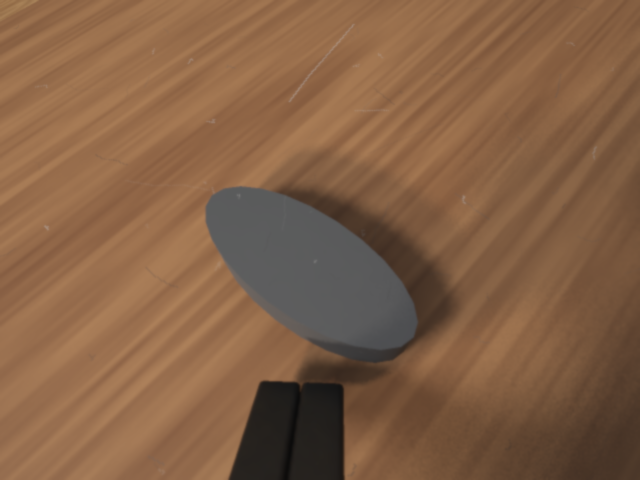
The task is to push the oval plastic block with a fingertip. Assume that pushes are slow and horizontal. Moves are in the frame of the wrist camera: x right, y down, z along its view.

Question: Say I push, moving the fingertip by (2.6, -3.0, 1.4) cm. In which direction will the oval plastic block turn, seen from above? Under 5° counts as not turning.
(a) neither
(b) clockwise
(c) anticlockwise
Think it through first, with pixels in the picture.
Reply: The push goes from (301, 398) to (382, 291).
In the picture, it goes mostly up.
The center of mass is at (305, 271).
The push's line passes right of the center of mass.
Pushing up, right of the center of mass, turns it counterclockwise.
Answer: c
